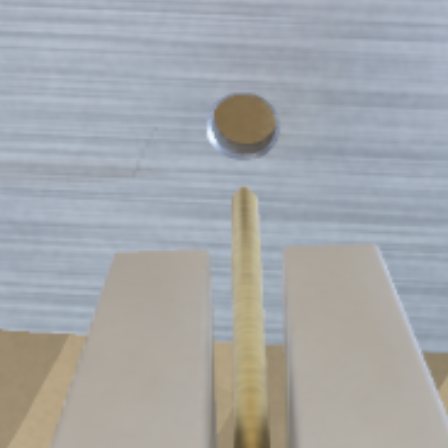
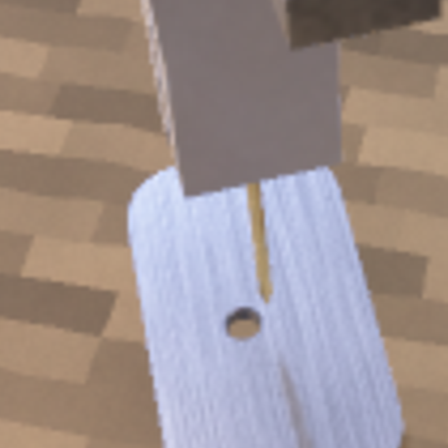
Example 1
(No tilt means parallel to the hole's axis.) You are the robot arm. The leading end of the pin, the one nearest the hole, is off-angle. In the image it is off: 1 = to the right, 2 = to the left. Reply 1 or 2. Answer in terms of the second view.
1
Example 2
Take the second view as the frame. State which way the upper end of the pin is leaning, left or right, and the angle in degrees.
Left, 1.7 degrees
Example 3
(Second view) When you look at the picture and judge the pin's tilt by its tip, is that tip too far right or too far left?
The tip is too far right.
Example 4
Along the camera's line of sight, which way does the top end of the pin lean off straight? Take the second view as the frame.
Away from the camera
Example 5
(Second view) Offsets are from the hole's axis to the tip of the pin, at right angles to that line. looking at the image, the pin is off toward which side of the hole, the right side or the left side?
the right side
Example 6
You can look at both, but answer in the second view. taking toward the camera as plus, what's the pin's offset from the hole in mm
-0.8 mm
